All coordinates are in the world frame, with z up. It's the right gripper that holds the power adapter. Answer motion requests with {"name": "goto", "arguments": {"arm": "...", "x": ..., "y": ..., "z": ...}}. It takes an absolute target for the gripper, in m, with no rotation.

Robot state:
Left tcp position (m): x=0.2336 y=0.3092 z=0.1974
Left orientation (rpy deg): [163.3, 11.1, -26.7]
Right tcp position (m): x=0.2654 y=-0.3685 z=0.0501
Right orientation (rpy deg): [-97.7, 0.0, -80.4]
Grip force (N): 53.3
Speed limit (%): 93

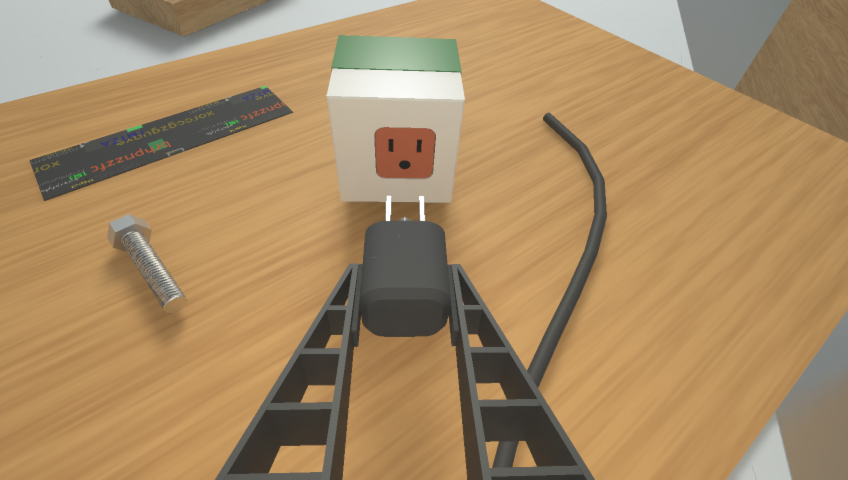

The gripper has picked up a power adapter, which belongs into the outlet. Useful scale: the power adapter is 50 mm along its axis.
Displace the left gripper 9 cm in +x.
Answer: {"name": "goto", "arguments": {"arm": "left", "x": 0.3236, "y": 0.3092, "z": 0.1974}}
